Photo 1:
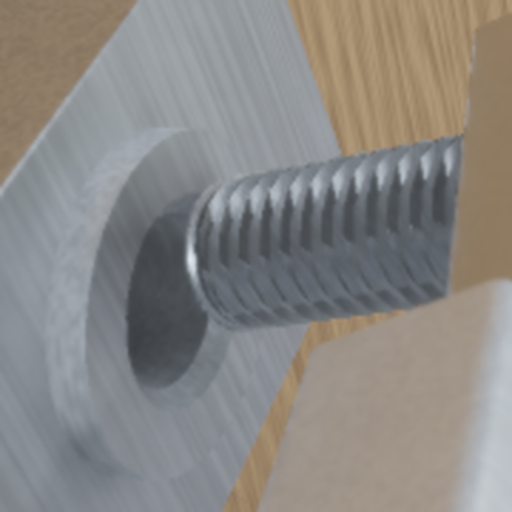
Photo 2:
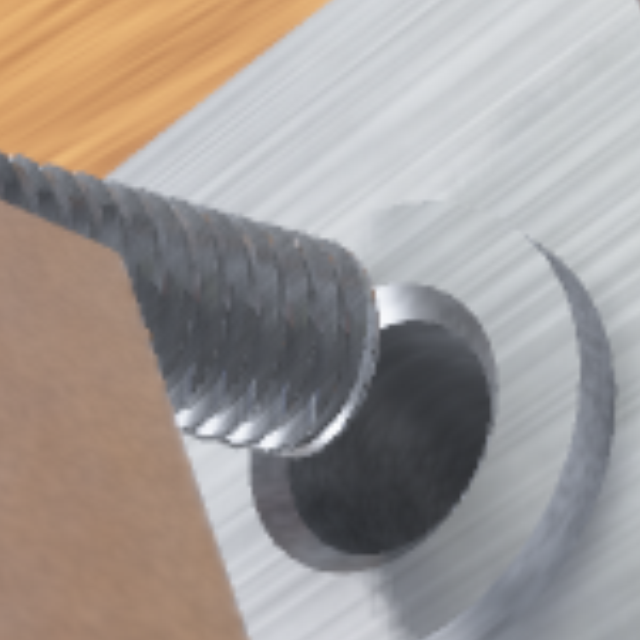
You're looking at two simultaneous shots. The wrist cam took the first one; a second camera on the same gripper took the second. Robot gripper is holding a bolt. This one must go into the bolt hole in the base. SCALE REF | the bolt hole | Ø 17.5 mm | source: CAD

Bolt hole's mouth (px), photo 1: (186, 300)
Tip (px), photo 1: (234, 254)
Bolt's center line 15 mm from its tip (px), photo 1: (349, 235)
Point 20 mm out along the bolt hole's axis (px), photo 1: (368, 311)
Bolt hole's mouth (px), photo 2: (369, 425)
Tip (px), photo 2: (314, 350)
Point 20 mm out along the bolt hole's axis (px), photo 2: (185, 311)
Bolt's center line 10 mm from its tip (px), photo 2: (200, 322)
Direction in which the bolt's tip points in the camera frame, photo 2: [0.85, 0.26, 0.45]
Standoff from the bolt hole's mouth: 3.0 mm
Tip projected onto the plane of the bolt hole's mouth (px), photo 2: (340, 367)
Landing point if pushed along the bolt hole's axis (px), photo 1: (208, 252)
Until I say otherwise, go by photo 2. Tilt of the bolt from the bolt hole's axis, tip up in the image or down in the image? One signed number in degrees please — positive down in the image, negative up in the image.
-15
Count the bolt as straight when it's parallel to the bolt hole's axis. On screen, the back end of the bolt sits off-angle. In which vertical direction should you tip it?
Up
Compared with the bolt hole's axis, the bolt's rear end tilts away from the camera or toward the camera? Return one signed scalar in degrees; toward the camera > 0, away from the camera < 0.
-6
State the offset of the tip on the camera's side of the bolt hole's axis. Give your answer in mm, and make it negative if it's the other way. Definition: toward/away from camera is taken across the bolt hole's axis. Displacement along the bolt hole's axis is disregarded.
-5.3
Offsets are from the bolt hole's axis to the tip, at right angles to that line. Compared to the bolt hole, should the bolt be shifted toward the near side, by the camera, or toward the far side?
Toward the near side, 5.3 mm.
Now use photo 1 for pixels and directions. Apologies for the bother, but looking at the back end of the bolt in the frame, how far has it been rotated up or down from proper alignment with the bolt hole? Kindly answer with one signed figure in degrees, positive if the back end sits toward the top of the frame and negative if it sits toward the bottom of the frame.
+9°
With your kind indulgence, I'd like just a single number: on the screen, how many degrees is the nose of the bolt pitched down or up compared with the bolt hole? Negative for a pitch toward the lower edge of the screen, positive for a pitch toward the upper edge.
-9°
